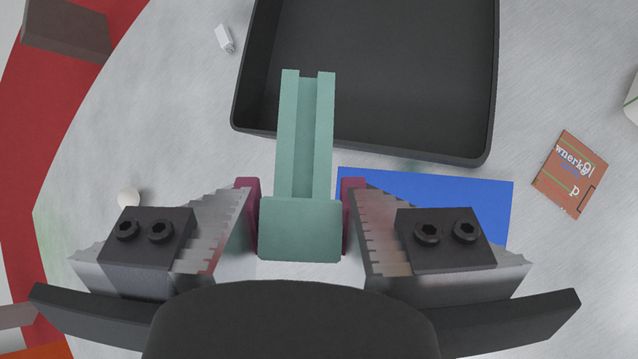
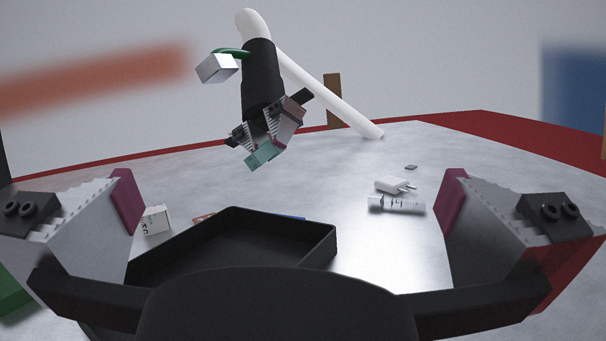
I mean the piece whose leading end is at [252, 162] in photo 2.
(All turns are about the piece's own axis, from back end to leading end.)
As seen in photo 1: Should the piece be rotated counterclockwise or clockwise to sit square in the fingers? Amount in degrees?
5° counterclockwise
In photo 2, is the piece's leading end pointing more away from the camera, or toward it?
Toward
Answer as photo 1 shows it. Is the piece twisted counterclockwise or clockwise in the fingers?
Clockwise
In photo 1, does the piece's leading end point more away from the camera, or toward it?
Away
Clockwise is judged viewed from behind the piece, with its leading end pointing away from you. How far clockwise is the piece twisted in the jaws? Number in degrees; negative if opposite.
5
